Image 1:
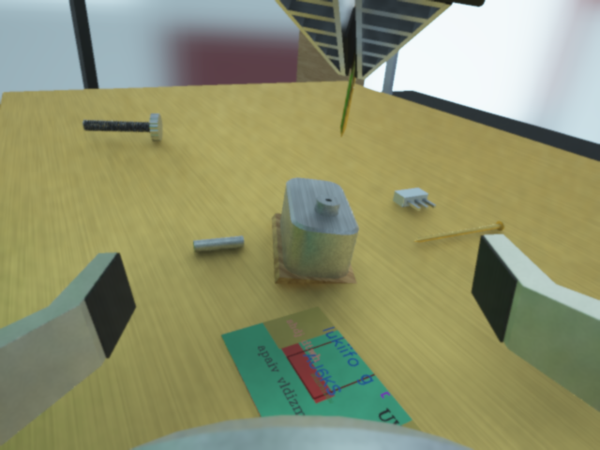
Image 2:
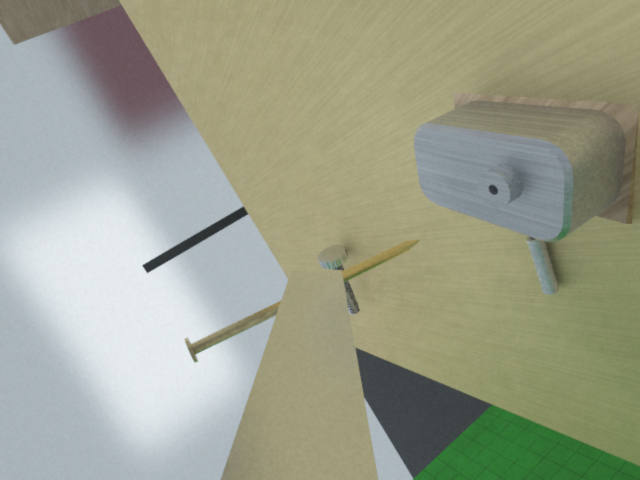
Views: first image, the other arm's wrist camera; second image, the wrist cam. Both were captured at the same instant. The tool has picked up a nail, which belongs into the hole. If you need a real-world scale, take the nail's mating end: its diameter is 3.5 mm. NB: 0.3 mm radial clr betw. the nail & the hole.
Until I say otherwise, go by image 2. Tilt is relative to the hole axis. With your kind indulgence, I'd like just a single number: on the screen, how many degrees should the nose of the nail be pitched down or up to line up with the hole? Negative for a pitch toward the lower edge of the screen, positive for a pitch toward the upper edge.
+4.4°
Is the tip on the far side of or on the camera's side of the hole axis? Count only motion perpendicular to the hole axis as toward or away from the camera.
Camera's side
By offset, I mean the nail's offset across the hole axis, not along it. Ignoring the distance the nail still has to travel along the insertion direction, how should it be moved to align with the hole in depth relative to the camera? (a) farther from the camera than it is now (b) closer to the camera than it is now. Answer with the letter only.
a
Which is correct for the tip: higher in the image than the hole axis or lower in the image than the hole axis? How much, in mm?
Lower, 1.9 mm
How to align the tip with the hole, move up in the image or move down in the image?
Up
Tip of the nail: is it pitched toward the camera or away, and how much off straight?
Toward, 5.1°
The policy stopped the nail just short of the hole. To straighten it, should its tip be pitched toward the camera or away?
Its tip should be pitched away from the camera.
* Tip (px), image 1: (341, 137)
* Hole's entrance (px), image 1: (328, 200)
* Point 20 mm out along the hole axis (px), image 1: (335, 168)
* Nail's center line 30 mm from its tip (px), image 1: (352, 80)
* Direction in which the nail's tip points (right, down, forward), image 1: [-0.15, 0.92, 0.36]
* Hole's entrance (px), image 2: (493, 189)
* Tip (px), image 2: (419, 239)
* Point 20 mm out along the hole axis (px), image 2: (454, 212)
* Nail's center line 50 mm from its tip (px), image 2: (285, 304)
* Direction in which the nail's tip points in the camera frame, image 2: [0.88, -0.39, 0.27]
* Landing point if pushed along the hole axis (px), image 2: (498, 193)
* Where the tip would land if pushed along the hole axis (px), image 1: (327, 201)
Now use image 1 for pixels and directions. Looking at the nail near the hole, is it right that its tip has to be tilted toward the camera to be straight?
No
